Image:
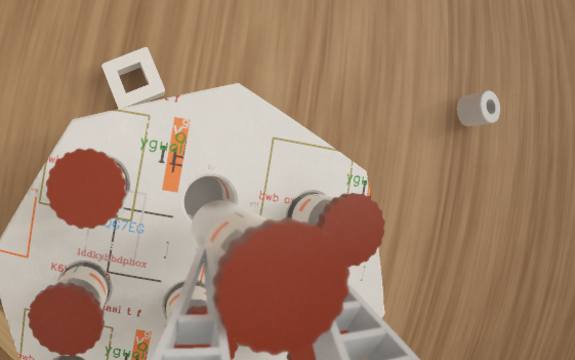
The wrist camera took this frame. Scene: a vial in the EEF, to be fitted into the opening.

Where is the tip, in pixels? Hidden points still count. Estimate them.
[219, 228]
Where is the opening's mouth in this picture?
[210, 201]
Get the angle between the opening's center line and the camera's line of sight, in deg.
10°
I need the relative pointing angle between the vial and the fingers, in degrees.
36°
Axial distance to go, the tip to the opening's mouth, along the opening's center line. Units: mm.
Unclear from nearly end-on: about 14 to 34 mm. A side view would settle it.
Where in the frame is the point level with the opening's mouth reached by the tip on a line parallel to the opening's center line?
[209, 219]
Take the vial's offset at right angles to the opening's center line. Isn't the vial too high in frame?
No
